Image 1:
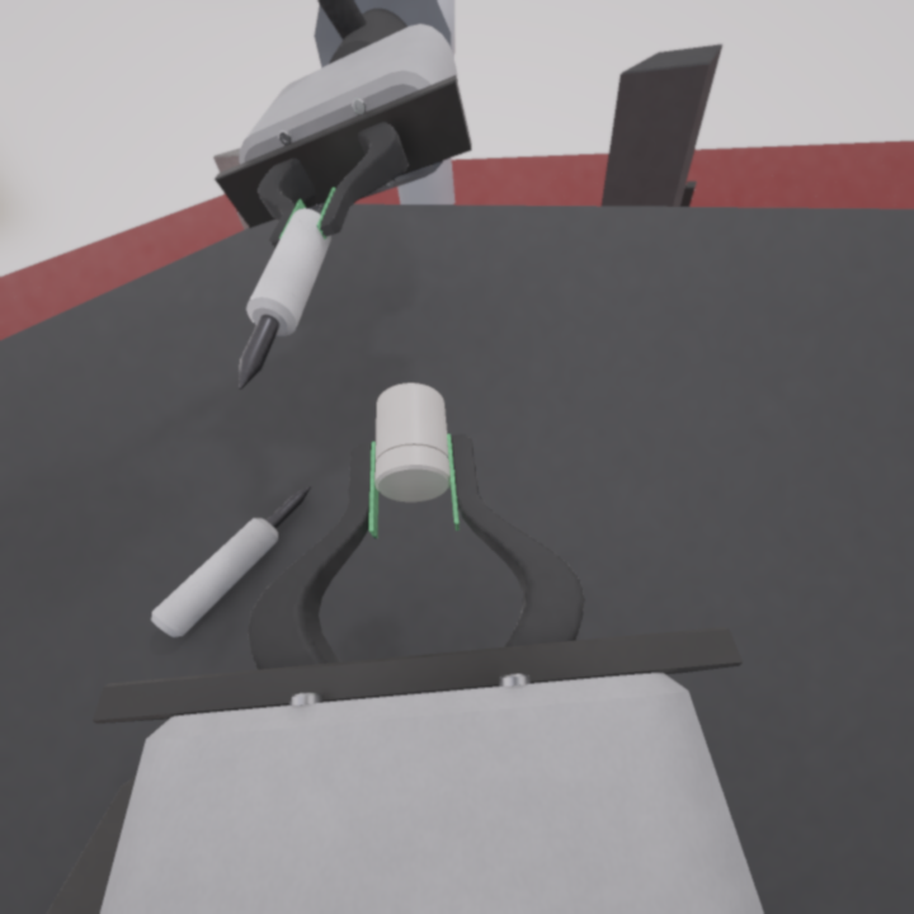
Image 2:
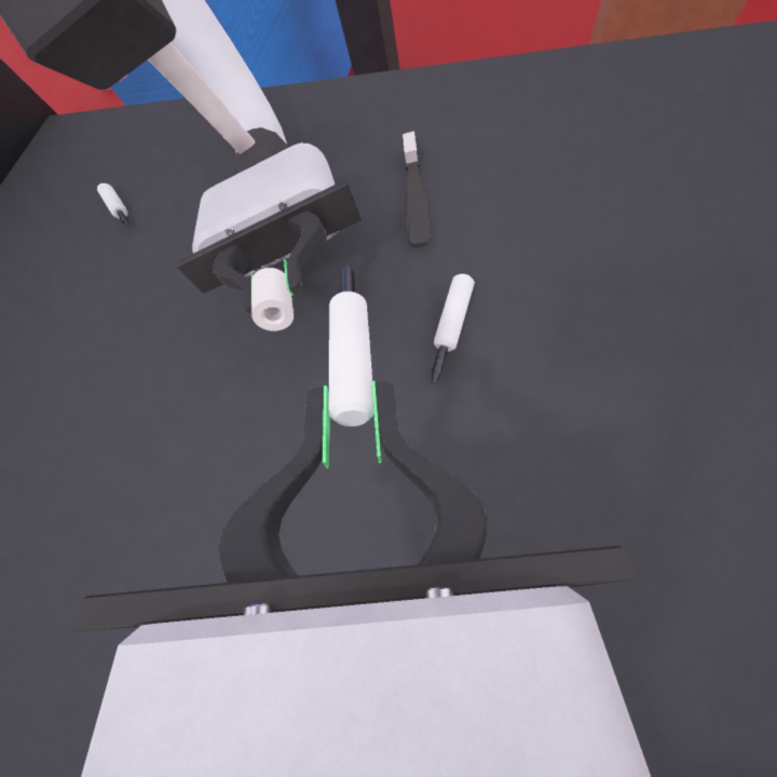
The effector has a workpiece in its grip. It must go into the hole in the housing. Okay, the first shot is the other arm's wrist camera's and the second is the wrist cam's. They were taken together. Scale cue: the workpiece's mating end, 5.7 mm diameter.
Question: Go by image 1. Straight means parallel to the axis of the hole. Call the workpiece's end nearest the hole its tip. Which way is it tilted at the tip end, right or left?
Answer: left
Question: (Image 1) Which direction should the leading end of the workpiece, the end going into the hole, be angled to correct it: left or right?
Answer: right
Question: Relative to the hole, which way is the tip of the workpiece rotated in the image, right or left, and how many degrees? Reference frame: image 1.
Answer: Left, 8 degrees
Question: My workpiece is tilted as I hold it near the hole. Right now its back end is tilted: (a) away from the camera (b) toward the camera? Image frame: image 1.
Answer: b
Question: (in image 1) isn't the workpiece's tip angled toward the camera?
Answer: no
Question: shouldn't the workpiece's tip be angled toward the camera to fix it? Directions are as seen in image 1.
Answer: yes
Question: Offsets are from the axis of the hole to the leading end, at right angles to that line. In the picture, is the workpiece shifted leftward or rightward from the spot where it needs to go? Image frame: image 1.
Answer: It's shifted leftward.
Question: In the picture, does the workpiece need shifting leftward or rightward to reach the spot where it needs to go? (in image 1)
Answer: It needs shifting rightward.
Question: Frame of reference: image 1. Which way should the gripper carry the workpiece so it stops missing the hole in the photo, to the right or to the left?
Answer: It should carry it to the right.
